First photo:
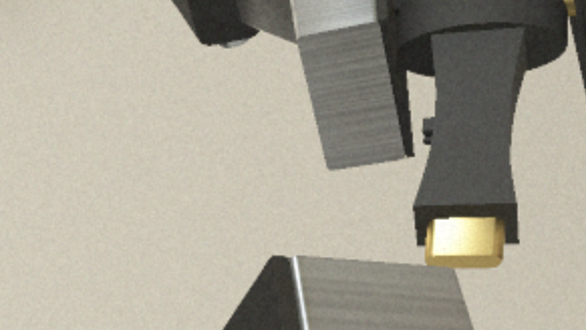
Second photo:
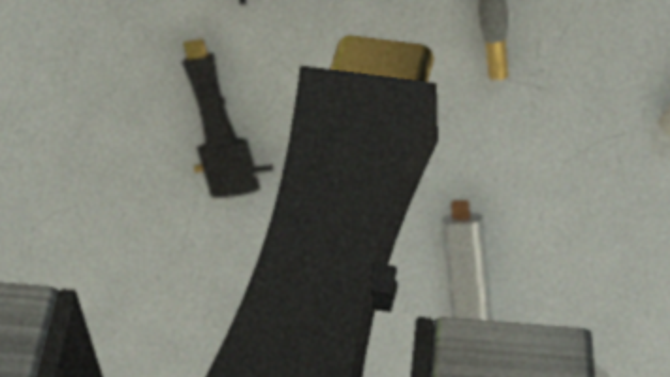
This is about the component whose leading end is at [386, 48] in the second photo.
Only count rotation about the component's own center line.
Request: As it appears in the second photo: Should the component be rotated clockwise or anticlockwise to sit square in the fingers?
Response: Clockwise
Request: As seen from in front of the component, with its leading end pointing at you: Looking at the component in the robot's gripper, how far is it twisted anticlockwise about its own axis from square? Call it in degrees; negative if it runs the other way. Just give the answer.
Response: -3.3
